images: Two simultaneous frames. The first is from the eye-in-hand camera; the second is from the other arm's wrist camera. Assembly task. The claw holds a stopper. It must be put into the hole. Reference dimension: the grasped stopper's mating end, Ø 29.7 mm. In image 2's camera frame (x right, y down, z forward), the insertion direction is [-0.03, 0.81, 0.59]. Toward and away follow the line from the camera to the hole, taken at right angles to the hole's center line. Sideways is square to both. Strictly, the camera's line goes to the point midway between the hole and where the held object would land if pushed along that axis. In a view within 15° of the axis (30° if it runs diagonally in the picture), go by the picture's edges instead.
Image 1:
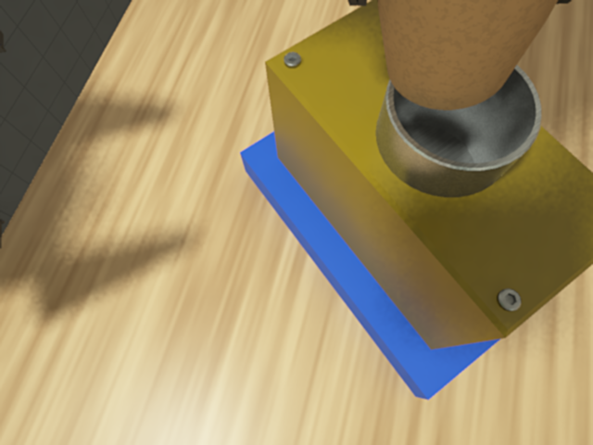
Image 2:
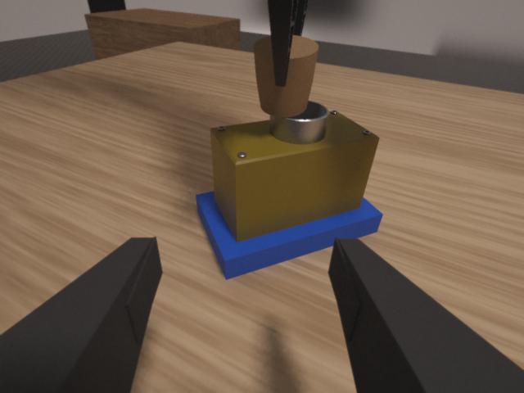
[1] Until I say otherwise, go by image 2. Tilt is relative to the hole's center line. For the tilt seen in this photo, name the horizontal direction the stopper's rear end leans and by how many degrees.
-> Left, 2°
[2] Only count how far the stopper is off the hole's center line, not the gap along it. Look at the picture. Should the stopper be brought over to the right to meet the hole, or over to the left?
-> right
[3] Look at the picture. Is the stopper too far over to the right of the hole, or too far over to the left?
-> left
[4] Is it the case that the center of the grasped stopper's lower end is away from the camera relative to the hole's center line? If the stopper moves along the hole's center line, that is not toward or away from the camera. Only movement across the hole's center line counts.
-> No
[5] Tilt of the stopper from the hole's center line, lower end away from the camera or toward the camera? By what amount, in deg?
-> Away, 9°
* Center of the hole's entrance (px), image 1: [463, 101]
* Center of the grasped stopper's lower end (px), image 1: [447, 60]
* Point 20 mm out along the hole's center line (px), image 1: [507, 26]
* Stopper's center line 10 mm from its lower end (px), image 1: [455, 23]
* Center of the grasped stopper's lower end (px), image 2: [283, 105]
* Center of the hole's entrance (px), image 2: [299, 108]
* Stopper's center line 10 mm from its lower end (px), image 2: [284, 88]
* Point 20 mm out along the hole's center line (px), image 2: [303, 71]
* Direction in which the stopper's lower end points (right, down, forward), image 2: [0.01, 0.71, 0.71]
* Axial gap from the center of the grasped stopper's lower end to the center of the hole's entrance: 2.2 mm
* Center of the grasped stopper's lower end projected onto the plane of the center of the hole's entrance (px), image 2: [283, 109]
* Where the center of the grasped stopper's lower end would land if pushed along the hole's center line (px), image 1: [443, 67]
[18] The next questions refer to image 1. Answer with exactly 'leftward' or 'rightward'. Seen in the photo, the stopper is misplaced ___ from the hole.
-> leftward
